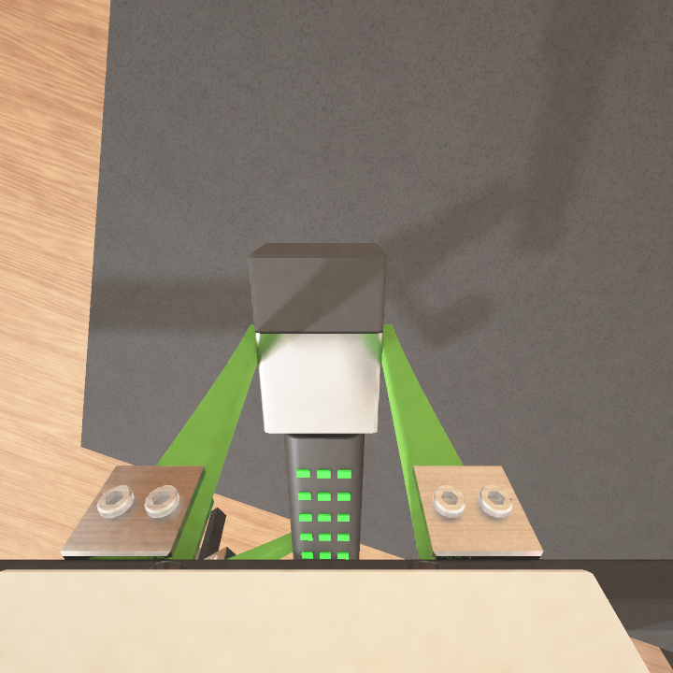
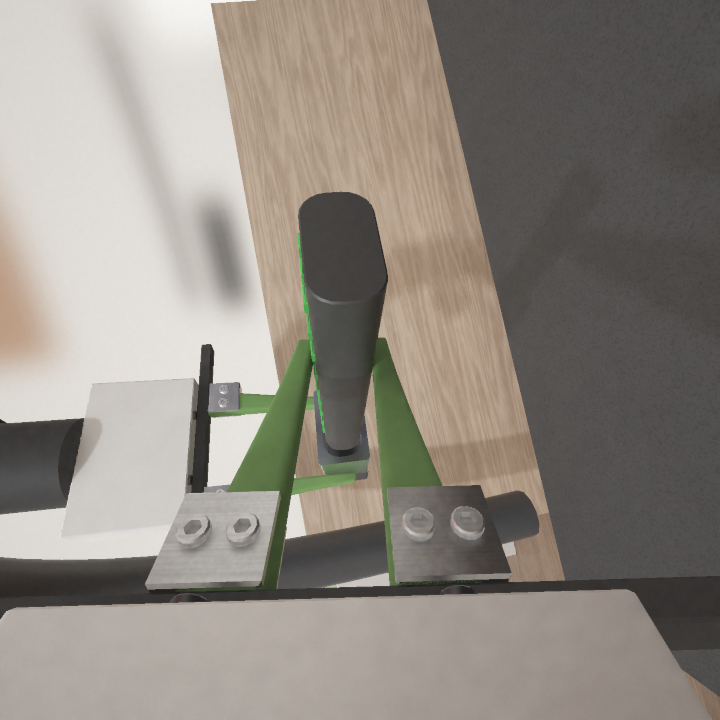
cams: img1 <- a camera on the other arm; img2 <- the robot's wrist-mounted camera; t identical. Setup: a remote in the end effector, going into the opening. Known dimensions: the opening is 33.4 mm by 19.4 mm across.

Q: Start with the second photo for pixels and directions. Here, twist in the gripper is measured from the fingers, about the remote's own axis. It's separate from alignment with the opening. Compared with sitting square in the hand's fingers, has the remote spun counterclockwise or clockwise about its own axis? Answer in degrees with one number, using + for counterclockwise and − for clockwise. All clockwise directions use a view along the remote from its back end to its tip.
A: +6
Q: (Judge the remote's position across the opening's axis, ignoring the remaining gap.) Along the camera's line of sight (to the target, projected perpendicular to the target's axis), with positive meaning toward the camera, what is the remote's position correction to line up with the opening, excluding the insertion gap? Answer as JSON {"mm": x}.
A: {"mm": 0.6}
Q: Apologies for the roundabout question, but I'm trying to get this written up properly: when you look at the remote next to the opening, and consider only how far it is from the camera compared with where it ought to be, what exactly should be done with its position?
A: Move it closer to the camera
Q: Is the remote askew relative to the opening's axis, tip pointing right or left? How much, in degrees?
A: 3 degrees left
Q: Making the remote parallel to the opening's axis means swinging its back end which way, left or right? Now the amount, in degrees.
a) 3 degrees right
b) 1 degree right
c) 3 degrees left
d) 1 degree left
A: c
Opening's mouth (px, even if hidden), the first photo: [322, 411]
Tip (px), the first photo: [324, 423]
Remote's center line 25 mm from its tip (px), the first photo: [325, 471]
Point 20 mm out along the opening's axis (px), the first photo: [323, 454]
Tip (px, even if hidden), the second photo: [341, 418]
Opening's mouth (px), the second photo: [340, 423]
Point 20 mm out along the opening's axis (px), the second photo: [338, 410]
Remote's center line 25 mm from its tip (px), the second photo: [341, 401]
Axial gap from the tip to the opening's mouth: 5.5 mm
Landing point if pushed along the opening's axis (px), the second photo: [341, 422]
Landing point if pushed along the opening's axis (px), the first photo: [324, 410]
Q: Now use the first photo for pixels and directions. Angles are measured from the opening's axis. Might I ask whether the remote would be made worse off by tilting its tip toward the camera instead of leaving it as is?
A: Yes
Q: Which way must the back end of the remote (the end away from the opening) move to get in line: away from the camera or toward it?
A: Toward it
